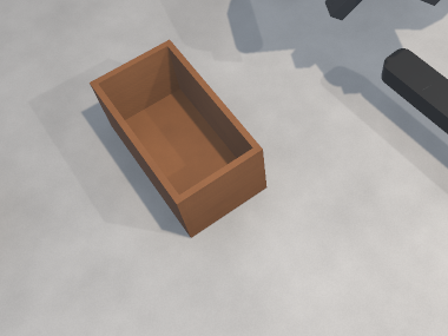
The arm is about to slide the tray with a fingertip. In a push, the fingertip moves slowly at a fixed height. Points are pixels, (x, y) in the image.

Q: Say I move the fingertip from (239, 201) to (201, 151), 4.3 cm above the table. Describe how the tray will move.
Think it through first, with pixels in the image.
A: In the image, it goes mostly up.
The center of mass is at (181, 140). Projected to the push's height, it's at (174, 120).
The push's line passes through the center of mass.
Pushing up, through the center of mass, slides it with almost no turn.
Answer: It slides along with almost no turn.
